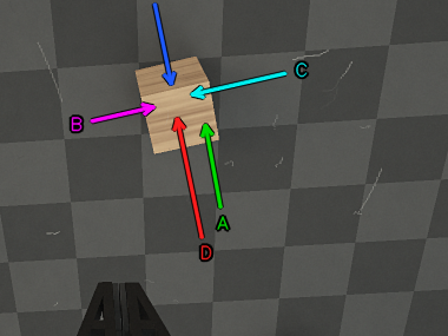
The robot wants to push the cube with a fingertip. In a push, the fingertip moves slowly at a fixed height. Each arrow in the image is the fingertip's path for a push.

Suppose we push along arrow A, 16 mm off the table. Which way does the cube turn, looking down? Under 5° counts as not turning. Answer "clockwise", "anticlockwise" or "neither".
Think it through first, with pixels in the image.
The push goes from [220, 207] to [205, 125].
In the image, it goes mostly up.
The center of mass is at [175, 103]. Projected to the push's height, it's at [178, 111].
The push's line passes right of the center of mass.
Pushing up, right of the center of mass, turns it counterclockwise.
Answer: anticlockwise
